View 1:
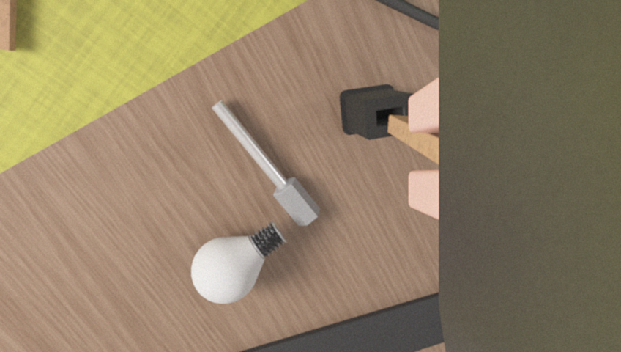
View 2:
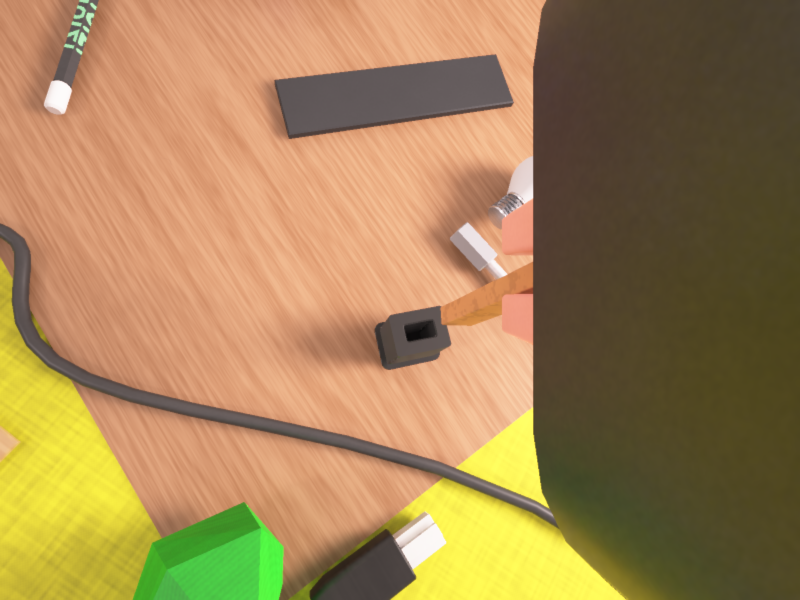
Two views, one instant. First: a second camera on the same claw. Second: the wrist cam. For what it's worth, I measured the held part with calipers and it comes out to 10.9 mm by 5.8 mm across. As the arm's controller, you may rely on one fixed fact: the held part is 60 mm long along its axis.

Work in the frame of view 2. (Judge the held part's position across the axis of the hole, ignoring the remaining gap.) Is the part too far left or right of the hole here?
right

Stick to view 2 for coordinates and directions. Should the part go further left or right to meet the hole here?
left

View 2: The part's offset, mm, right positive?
6 mm

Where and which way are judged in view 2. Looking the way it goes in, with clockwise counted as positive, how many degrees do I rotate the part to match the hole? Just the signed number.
-10

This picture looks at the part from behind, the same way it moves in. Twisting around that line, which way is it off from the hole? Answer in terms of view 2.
Clockwise.

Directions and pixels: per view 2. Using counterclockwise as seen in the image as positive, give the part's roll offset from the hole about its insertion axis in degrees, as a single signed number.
-10

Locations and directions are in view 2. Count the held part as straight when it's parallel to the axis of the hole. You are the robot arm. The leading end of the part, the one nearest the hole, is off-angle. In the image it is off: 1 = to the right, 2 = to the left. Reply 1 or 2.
2

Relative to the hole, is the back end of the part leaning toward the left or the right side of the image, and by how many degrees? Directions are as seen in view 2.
Toward the right side, 11 degrees
